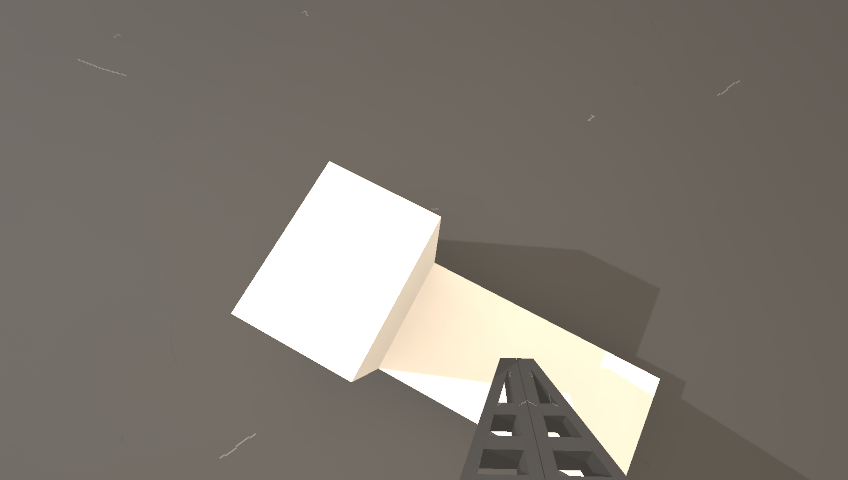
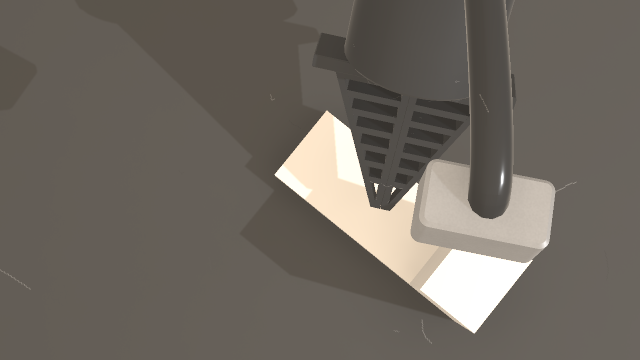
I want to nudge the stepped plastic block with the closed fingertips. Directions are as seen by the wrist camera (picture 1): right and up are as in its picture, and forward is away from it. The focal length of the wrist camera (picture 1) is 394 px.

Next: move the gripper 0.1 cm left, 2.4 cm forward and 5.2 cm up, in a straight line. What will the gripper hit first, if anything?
The stepped plastic block

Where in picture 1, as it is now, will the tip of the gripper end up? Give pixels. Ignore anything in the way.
(495, 192)
